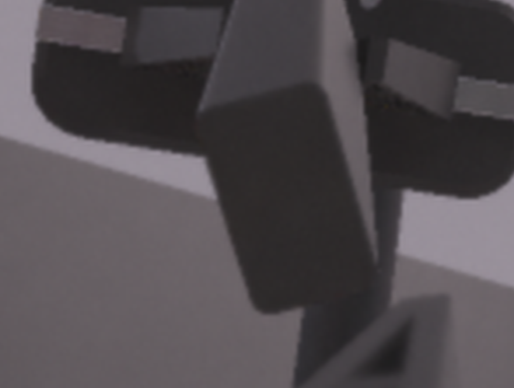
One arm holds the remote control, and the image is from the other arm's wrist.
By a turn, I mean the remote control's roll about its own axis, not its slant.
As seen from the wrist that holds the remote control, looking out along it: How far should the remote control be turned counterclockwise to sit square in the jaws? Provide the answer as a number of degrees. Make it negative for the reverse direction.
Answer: +25
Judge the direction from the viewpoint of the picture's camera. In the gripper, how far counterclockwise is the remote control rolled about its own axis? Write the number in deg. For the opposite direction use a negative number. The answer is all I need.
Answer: +25
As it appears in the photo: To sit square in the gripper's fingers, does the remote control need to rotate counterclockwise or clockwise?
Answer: Clockwise
